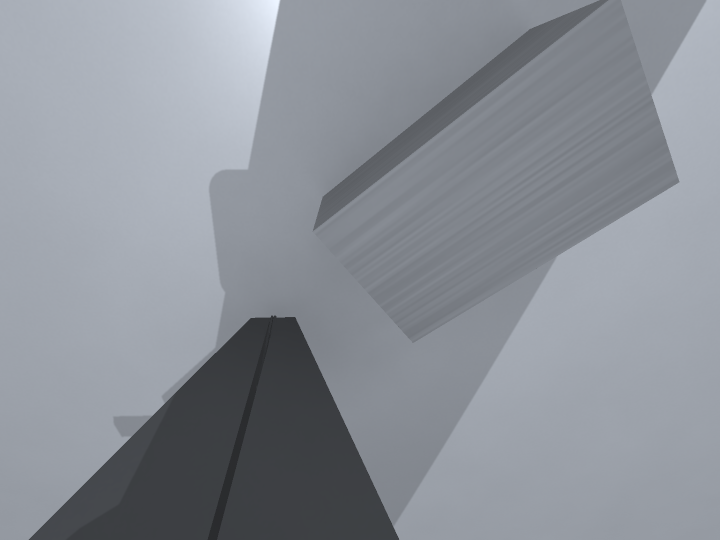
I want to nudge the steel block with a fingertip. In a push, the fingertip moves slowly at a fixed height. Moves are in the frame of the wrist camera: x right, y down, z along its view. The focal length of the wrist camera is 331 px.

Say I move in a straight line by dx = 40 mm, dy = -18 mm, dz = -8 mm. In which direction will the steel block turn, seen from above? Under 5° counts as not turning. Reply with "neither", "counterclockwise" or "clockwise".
counterclockwise
